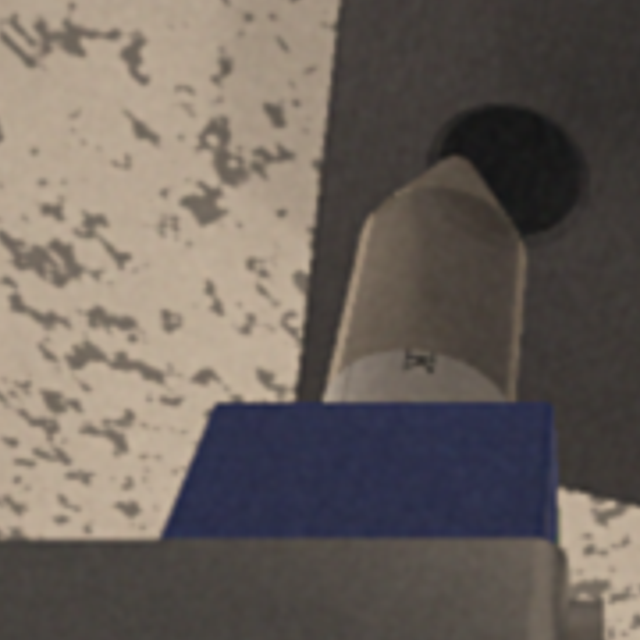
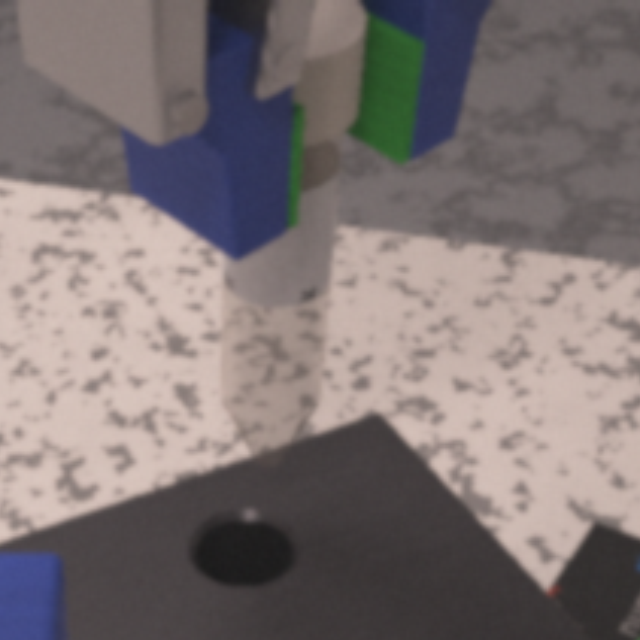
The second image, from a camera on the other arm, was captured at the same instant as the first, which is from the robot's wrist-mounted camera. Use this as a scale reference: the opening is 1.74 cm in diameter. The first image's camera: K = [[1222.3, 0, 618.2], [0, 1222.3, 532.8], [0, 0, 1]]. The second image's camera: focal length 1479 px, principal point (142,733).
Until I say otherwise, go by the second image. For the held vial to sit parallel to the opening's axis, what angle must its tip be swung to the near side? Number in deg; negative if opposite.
4

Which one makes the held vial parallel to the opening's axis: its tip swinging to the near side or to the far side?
near side

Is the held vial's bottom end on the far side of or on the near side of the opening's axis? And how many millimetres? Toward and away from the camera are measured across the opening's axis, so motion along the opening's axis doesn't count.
far side, 8.2 mm

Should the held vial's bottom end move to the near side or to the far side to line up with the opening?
near side
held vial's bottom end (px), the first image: (456,173)
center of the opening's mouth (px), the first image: (508,180)
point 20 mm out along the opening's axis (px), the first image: (483,280)
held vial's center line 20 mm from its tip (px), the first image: (438,291)
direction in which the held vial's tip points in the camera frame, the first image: [0.00, -0.76, 0.65]
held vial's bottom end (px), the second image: (267,459)
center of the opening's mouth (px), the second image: (244,547)
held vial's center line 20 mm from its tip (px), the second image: (271,367)
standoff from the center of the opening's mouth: 12.8 mm
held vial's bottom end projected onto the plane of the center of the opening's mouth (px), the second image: (266,515)
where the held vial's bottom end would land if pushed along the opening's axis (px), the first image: (474,113)

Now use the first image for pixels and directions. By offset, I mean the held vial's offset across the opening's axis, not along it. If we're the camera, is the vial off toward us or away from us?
toward us
